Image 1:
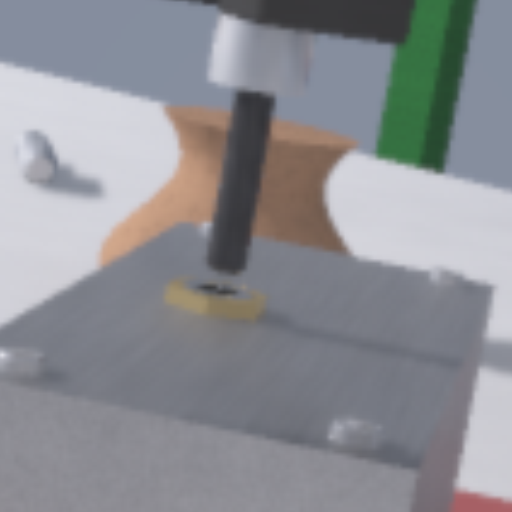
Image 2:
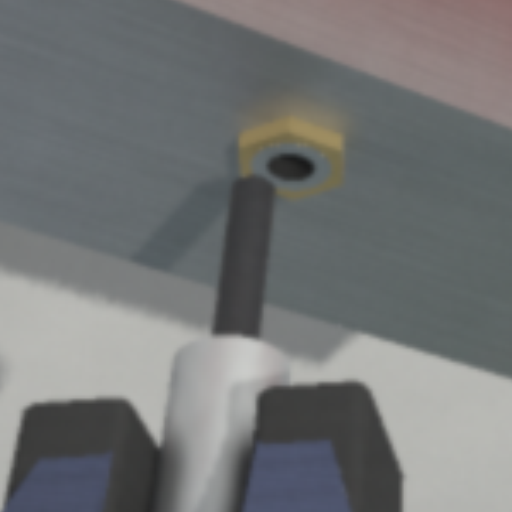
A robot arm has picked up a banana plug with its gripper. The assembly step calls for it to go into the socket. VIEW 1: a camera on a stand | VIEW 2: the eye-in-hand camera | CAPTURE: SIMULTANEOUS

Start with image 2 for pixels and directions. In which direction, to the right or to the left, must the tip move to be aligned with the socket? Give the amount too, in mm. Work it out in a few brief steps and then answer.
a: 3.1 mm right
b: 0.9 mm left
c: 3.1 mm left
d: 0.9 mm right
Tip at [254, 184], socket at [291, 167]
Gap along the axis ≈ 2.5 mm
Pushed straight in, it lands at [257, 160]
Its miss has a component of 34.6 px to the left
Scale that way ≈ 11.22 px/mm
Offset = 34.6 / 11.22 = 3.1 mm
Answer: a
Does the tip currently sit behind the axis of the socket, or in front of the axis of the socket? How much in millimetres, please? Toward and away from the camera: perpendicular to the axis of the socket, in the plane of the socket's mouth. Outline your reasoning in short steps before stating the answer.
Image 2: tip at [254, 184], socket at [291, 167]
Image 1: tip at [224, 270], socket at [217, 290]
Let g be the gap along the axis, d the offset away from image 2's camera, and s the offset to the right in image 2
s ≈ -3.1 mm
In image 2 it looks 1.8 mm out along the axis: 0.82 g + 0.58 d + 0.01 s = 1.8
In image 1 it looks 0.3 mm across the axis (right is positive): 0.97 d - 0.25 s = 0.3
Solving: g = 2.6 mm, d = -0.5 mm
Answer: 0.5 mm in front
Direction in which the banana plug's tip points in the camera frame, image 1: [-0.18, 0.97, 0.14]
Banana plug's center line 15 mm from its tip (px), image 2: [236, 333]
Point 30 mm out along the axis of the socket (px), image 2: [260, 483]
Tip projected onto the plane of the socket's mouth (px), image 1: [220, 296]
